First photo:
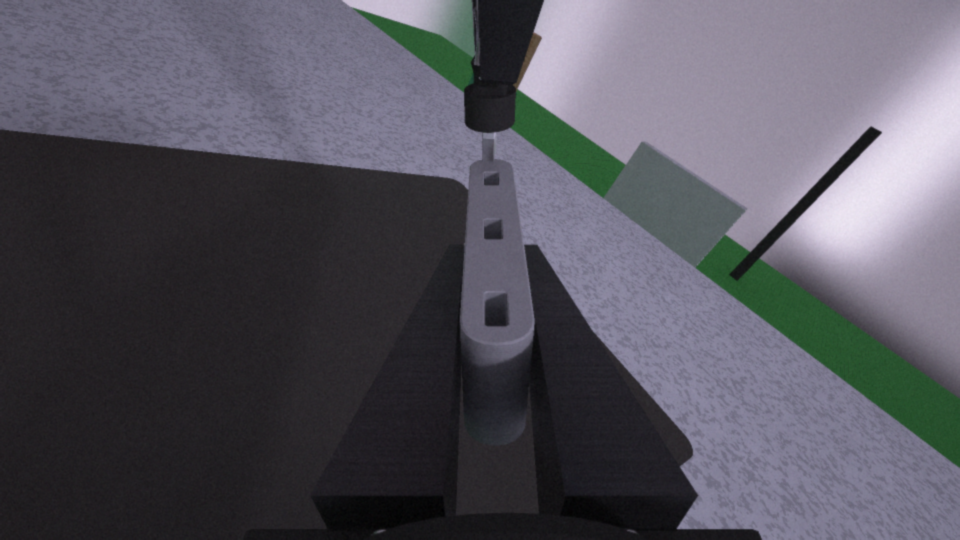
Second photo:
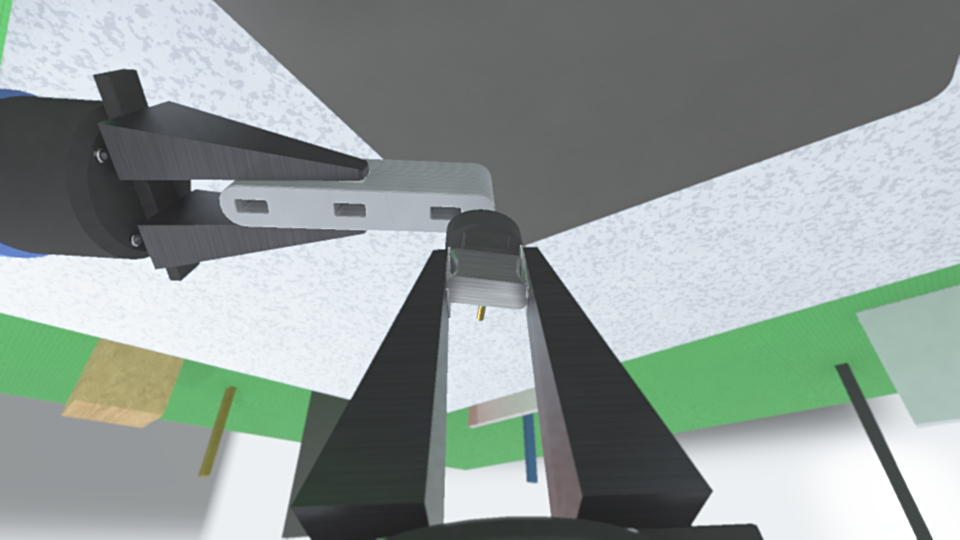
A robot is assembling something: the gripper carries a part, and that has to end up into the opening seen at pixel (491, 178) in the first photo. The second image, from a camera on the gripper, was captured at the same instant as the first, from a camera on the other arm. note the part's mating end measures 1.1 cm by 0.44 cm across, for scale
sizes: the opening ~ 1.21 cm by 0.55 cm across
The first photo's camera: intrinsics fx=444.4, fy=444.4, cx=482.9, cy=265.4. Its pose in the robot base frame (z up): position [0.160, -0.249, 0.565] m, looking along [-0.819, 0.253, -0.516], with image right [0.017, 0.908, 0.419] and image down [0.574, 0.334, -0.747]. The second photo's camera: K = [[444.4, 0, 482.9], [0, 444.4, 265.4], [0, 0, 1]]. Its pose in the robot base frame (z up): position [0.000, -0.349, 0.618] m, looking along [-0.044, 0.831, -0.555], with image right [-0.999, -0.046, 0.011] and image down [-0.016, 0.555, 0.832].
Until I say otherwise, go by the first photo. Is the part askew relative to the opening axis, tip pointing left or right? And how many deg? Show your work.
Tip at (489, 156)
20 mm back along its center line: (489, 103)
If it were straight, that would be at (489, 103)
The difference has a component of 0.0 px left
At about 2.74 px/mm, that's 0.0 / 2.74 = 0.0 mm
Its rear end leans asin(0.0 / 20) = 0° that way
Final answer: 0°
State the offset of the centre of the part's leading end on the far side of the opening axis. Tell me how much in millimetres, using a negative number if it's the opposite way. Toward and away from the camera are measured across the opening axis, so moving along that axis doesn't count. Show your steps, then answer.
The first photo: tip at (489, 156), opening at (491, 178)
The second photo: tip at (482, 216), opening at (445, 213)
Let g be the gap along the axis, d the offset away from the first photo's camera, and s the offset to the right in the first photo
s ≈ -0.8 mm
In the first photo it looks 8.3 mm out along the axis: 0.91 g + 0.4 d = 8.3
In the second photo it looks 14.1 mm across the axis (right is positive): 1.0 d + 0.07 s = 14.1
Solving: g = 2.9 mm, d = 14.2 mm
Final answer: +14.2
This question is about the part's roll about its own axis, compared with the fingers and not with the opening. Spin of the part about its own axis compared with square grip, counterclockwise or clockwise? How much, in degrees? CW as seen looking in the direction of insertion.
clockwise, 10°
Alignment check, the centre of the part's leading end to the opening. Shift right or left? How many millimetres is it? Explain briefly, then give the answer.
Tip at (489, 156), opening at (491, 178)
Gap along the axis ≈ 2.8 mm
Pushed straight in, it lands at (489, 163)
Its miss has a component of 2.1 px left
Scale that way ≈ 2.62 px/mm
Offset = 2.1 / 2.62 = 0.8 mm
Final answer: right, 0.8 mm
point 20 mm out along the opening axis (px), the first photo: (492, 123)
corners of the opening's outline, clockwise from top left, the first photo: (484, 171), (498, 171), (499, 185), (484, 185)
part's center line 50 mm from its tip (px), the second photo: (487, 291)
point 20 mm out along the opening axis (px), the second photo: (443, 237)
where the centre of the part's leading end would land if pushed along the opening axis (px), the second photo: (482, 213)
